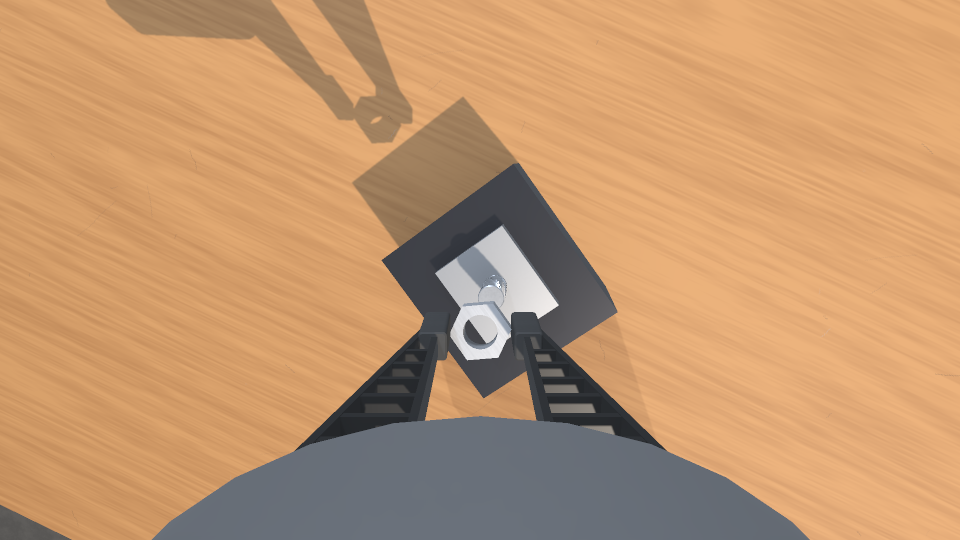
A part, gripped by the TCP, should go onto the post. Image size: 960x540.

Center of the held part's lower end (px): (481, 327)
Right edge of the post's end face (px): (504, 298)
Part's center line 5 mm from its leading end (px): (480, 330)
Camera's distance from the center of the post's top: 21.2 cm
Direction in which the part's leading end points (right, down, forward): [0.05, -0.05, 1.00]
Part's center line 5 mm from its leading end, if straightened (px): (479, 332)
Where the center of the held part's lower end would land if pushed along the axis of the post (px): (491, 302)
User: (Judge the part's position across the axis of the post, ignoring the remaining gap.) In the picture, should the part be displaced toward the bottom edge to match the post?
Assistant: No
